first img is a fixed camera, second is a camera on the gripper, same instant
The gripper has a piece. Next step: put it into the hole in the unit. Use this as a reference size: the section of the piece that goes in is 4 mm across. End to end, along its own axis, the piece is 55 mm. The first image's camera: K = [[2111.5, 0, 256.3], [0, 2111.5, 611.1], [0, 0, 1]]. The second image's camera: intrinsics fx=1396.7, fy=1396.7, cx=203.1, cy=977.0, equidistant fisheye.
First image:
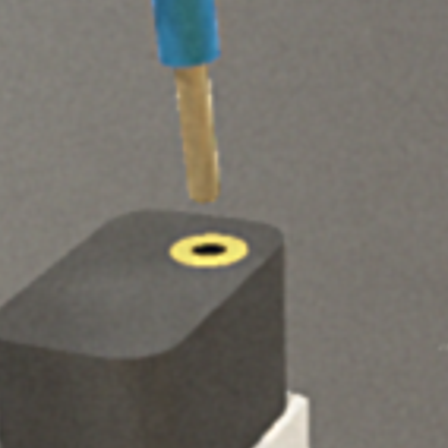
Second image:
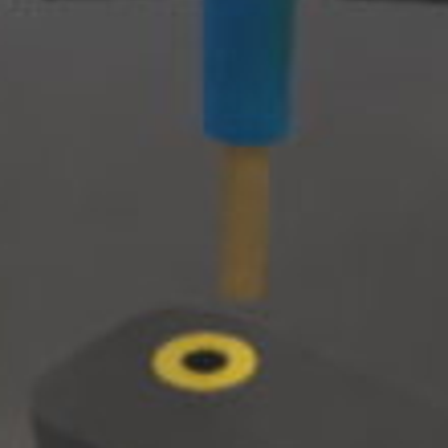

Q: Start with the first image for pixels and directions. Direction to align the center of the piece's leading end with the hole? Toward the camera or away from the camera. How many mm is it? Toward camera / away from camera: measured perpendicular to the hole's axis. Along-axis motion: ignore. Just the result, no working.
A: 3.7 mm away
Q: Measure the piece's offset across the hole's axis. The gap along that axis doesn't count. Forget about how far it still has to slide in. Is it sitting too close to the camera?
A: Yes
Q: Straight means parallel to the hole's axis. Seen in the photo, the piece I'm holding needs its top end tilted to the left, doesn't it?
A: No
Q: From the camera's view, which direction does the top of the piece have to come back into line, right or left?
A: Right
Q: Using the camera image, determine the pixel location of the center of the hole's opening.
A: [208, 250]
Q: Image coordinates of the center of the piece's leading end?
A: [205, 198]
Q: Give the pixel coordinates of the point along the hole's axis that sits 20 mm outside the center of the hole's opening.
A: [202, 96]
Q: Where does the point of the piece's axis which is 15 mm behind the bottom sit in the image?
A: [192, 81]
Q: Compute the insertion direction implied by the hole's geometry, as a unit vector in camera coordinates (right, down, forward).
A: [0.03, 0.85, 0.53]
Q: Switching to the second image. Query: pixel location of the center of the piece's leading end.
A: [242, 293]
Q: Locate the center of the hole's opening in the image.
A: [205, 361]
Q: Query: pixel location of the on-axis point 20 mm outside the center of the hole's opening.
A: [201, 179]
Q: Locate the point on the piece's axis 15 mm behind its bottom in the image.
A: [245, 156]
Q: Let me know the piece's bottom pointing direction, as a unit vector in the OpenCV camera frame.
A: [0.00, 0.45, 0.89]
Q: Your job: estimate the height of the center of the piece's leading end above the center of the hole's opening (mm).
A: 8.4
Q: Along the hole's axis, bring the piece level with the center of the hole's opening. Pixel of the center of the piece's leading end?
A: [242, 367]
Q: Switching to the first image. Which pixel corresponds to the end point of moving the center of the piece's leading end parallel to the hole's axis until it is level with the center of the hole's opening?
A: [208, 261]
